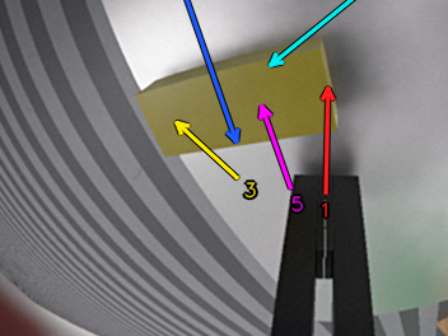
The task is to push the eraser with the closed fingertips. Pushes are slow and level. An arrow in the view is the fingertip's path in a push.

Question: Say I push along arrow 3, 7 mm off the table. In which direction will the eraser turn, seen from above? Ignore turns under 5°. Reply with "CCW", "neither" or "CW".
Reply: CW
